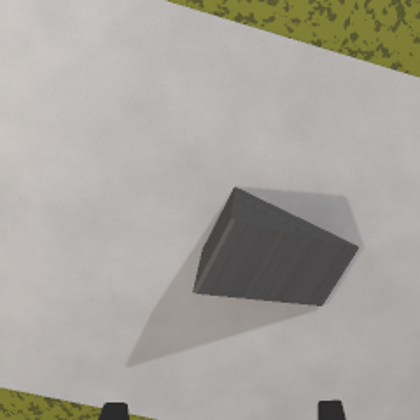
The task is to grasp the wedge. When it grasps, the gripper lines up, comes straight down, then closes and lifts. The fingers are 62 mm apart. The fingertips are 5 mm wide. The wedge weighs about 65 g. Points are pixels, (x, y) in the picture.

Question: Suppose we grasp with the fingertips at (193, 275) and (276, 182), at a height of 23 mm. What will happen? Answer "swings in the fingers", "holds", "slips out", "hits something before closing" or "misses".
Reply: holds
